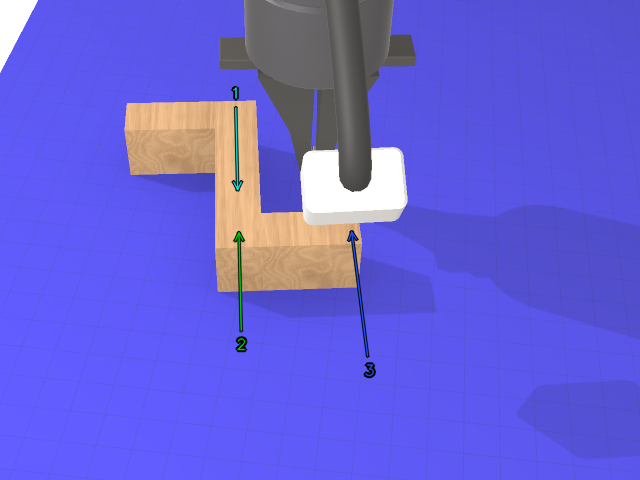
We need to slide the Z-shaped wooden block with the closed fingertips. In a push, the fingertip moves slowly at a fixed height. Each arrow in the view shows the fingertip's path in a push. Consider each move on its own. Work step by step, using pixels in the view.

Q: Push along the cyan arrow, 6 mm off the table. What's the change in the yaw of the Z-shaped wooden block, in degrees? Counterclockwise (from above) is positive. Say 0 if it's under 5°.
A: Center of mass: (237, 191)
Path: (235, 107) to (237, 189)
The line of the push goes through the center of mass.
That leaves almost no lever to turn it.
Answer: 0

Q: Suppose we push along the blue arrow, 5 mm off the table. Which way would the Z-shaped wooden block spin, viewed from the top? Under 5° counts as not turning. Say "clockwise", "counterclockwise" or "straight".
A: Center of mass: (237, 191)
Path: (367, 356) to (351, 232)
Looking along the push, its line passes 61 mm right of the center of mass.
Pushing on the right turns it counterclockwise.
Answer: counterclockwise
